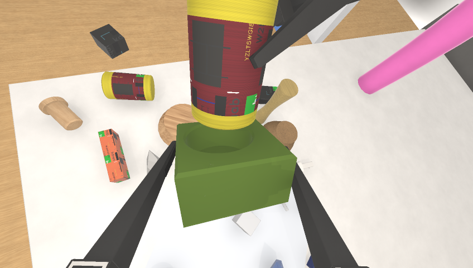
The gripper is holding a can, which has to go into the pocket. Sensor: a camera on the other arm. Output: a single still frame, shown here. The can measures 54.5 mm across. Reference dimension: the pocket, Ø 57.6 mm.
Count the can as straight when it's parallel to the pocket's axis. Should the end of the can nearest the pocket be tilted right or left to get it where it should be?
right

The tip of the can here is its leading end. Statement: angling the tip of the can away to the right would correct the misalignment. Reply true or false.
true

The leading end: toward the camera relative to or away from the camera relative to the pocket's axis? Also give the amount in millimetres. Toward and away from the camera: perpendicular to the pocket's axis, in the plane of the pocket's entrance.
Away, 6.1 mm

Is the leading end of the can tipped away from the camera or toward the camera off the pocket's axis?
Away

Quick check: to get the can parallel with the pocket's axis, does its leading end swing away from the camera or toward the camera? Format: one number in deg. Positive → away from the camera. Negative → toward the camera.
-8

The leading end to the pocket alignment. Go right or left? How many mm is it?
Left, 4.6 mm
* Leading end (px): (224, 114)
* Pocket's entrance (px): (219, 134)
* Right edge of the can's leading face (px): (252, 115)
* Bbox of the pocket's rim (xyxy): [185, 121, 252, 151]
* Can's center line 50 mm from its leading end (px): (229, 51)
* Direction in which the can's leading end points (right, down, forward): [-0.11, 0.82, 0.56]
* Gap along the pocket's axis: 16.3 mm
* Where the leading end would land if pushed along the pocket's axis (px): (224, 131)
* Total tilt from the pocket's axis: 10°
